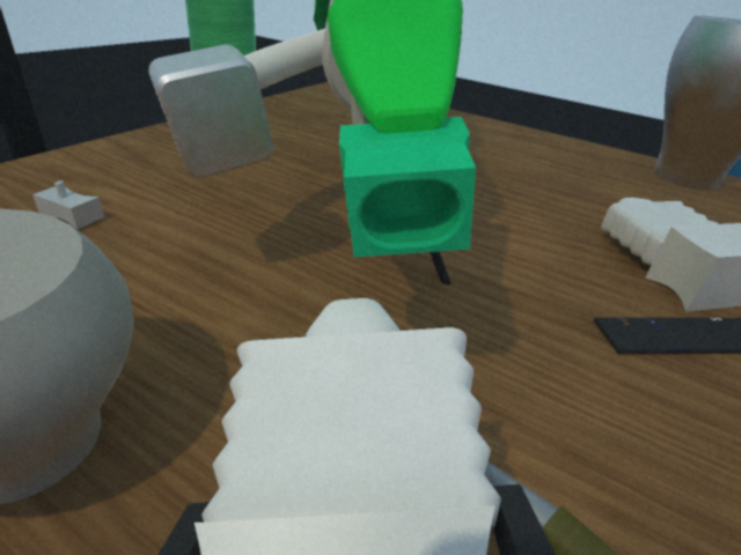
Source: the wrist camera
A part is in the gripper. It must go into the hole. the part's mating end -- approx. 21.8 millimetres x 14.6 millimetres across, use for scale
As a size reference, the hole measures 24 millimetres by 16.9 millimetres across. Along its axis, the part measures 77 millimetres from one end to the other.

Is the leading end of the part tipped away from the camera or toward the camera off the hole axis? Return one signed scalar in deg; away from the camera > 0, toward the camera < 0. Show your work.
Leading end at [353, 311]
50 mm back along its center line: [353, 542]
If it were straight, that would be at [350, 528]
The difference has a component of 16.8 px away from the camera
At about 2.74 px/mm, that's 16.8 / 2.74 = 6.1 mm
Its tail end leans asin(6.1 / 50) = 7° that way, so its leading end points toward the camera
Answer: -7
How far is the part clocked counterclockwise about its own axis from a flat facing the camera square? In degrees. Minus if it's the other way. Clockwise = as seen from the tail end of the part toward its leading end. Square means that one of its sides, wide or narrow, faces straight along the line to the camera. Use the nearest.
5
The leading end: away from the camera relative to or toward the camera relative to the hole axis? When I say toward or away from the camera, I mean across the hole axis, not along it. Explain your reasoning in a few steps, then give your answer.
Leading end at [353, 311], hole at [410, 215]
Gap along the axis ≈ 12.8 mm
Pushed straight in, it lands at [353, 278]
Its miss has a component of 59.2 px away from the camera
Scale that way ≈ 3.25 px/mm
Offset = 59.2 / 3.25 = 18.2 mm
Answer: away
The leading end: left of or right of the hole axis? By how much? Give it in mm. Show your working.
Leading end at [353, 311], hole at [410, 215]
Gap along the axis ≈ 12.8 mm
Pushed straight in, it lands at [353, 278]
Its miss has a component of 60.9 px left
Scale that way ≈ 3.98 px/mm
Offset = 60.9 / 3.98 = 15.3 mm
Answer: 15.3 mm left
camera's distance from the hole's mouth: 11.2 cm
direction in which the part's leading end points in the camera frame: [-0.03, -0.71, 0.70]
